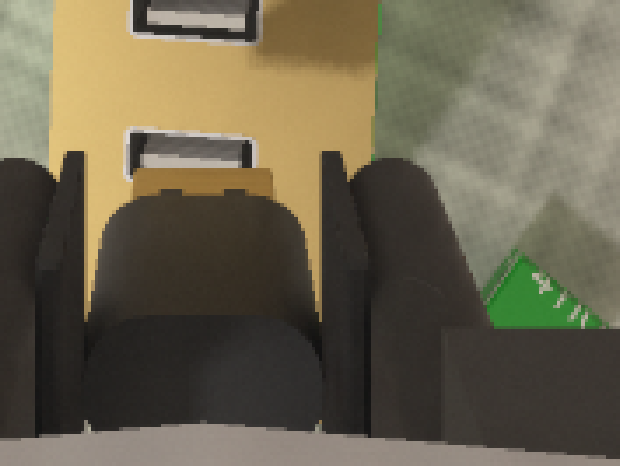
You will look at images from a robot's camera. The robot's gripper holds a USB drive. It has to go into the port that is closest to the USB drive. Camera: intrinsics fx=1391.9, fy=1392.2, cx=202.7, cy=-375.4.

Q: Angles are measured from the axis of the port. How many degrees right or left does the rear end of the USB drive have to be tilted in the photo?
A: 5.0° left.
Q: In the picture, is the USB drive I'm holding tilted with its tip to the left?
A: Yes
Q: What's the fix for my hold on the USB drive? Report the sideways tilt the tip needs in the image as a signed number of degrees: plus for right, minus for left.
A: 5.0°
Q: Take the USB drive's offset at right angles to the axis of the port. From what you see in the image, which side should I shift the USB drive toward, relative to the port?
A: The left
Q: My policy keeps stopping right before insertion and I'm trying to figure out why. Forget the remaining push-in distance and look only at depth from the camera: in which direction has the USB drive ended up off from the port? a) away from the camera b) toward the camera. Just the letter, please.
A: b
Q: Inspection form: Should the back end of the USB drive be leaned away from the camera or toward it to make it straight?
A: The back end should be leaned 5.1° away from the camera.
